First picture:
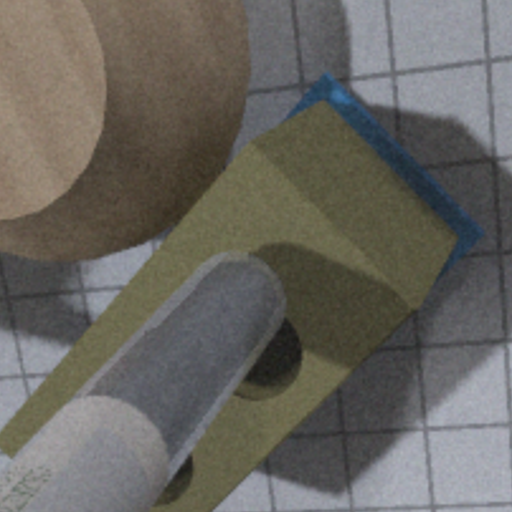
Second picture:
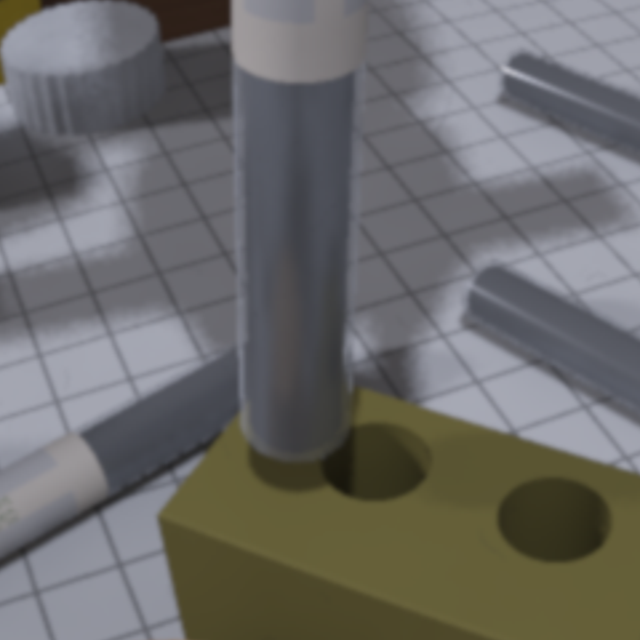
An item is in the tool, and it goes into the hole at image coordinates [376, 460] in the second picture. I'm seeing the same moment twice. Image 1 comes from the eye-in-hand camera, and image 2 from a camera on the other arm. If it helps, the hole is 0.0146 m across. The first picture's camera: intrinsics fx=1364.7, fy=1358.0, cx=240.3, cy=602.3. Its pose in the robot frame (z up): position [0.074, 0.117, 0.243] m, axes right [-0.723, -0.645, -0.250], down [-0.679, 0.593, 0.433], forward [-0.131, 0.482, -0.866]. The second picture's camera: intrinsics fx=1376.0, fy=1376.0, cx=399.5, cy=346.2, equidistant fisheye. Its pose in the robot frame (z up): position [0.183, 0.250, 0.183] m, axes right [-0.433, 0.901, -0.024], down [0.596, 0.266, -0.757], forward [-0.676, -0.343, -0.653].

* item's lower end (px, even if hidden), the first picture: (239, 298)
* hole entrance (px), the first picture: (253, 352)
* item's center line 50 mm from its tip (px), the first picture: (116, 445)
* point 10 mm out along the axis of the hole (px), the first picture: (236, 372)
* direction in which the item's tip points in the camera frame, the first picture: [0.26, -0.50, 0.83]
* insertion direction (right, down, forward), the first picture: [0.25, -0.43, 0.87]
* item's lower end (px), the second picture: (295, 428)
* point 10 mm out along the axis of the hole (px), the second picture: (373, 405)
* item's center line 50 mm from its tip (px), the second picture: (299, 76)
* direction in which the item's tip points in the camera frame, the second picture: [-0.05, 0.76, 0.64]
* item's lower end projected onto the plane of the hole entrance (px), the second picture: (300, 476)
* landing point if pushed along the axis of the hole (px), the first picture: (254, 283)
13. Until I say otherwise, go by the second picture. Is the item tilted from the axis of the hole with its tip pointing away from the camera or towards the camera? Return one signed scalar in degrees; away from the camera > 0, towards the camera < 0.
0
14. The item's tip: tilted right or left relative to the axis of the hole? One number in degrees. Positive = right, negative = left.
-4
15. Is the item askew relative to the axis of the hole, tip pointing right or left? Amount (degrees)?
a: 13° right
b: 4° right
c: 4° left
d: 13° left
c
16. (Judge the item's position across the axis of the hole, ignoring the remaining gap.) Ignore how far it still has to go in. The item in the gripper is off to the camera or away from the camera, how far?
To the camera, 2 mm.
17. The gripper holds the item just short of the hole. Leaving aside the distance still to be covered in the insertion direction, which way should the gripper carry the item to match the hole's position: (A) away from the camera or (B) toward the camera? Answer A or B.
A
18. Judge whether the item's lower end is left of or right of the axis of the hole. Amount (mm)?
left, 10 mm
